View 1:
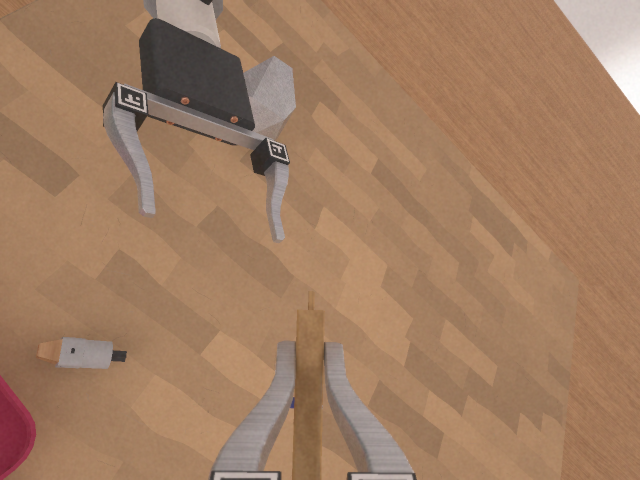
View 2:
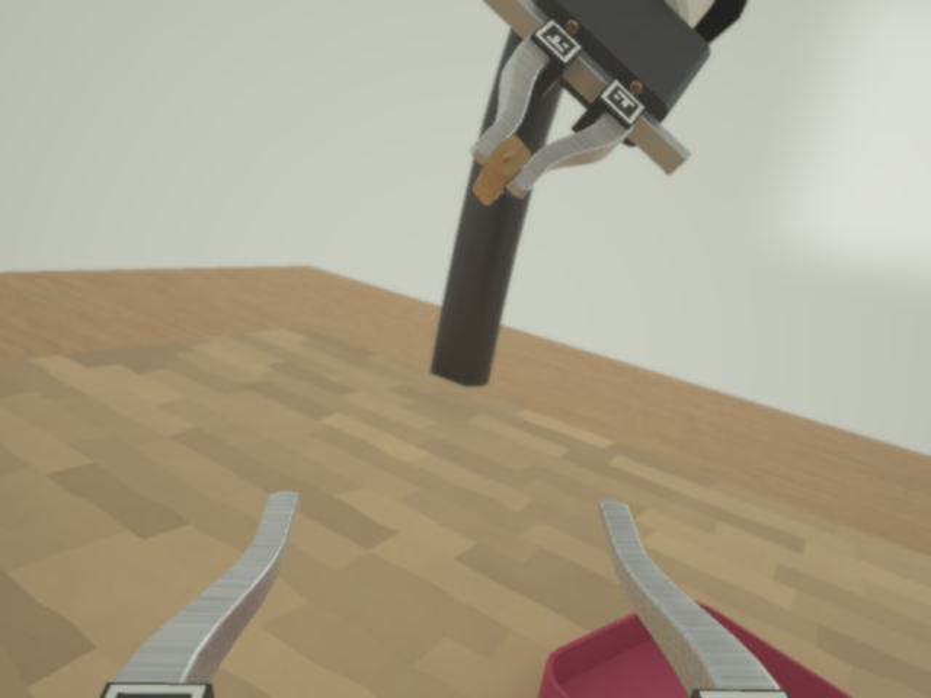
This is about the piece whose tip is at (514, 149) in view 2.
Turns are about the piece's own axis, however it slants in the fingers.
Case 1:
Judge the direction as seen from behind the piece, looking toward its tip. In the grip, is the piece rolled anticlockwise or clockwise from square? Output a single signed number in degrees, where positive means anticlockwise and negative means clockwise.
8
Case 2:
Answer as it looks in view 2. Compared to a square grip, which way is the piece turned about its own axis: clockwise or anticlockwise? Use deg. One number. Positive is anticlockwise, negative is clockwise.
-8
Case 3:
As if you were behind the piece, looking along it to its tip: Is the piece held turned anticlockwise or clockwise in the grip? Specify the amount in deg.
Anticlockwise, 8 deg
